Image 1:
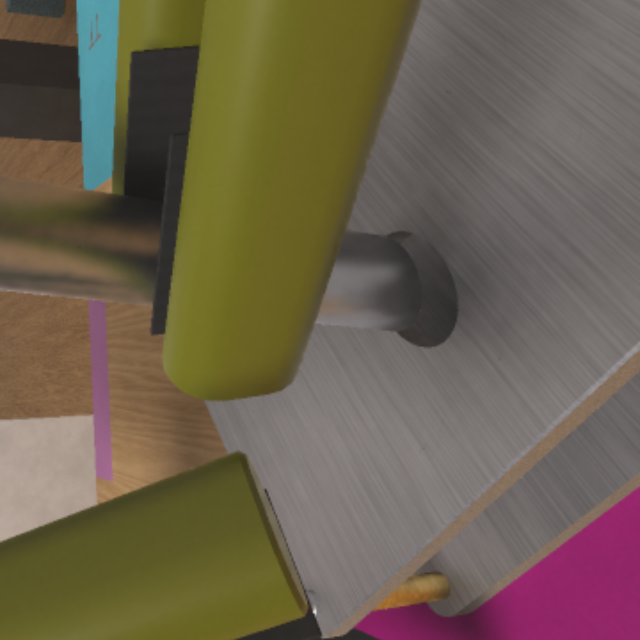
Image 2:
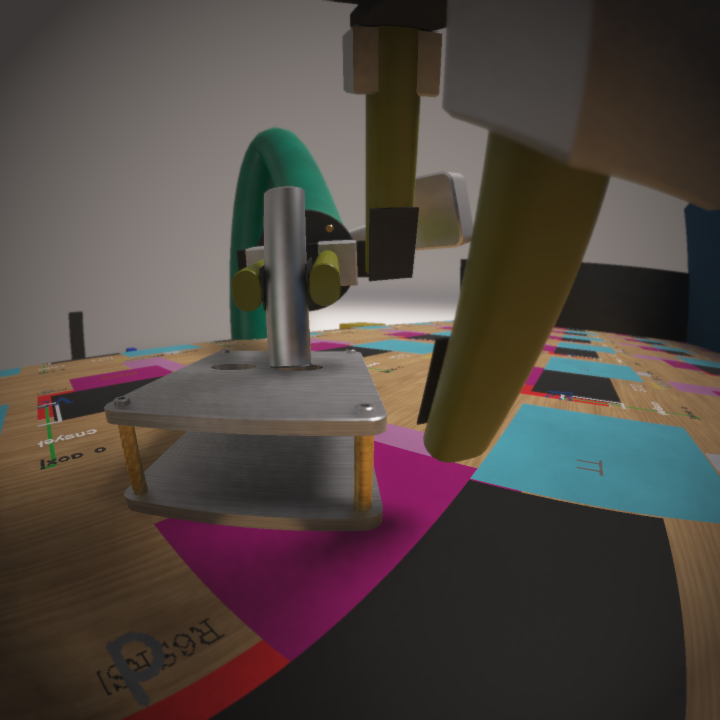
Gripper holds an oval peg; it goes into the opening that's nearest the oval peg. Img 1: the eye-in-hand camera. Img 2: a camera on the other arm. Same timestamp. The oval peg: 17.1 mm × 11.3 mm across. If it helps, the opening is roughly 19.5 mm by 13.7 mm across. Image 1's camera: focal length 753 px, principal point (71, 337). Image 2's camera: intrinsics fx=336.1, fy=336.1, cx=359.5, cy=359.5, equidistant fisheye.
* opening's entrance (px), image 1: (411, 288)
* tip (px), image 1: (389, 282)
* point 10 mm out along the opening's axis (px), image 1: (353, 288)
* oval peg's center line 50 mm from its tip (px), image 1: (71, 241)
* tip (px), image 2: (290, 366)
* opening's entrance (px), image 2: (298, 367)
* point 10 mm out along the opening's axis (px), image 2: (298, 342)
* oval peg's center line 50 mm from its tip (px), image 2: (284, 241)
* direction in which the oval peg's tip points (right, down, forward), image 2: [0.05, 0.99, 0.09]
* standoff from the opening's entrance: 0.7 mm
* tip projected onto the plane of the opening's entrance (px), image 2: (290, 368)
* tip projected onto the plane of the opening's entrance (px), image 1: (393, 282)

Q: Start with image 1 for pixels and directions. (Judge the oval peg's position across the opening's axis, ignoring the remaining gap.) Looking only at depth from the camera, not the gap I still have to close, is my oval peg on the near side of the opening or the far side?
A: It's on the far side.

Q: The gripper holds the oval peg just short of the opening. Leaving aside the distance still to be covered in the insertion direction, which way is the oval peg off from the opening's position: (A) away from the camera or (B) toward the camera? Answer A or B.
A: A

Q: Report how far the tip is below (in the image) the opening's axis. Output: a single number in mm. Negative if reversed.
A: -0.8

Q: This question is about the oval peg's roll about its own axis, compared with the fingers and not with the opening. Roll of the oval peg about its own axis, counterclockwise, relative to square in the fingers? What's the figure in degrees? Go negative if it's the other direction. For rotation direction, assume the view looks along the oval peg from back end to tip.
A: 0

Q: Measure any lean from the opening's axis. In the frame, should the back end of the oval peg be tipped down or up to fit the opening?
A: down

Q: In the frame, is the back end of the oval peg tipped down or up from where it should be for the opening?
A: up

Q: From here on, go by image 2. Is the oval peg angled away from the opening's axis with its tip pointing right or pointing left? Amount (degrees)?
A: right, 3°

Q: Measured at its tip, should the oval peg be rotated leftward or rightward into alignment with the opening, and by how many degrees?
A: Leftward, 3°
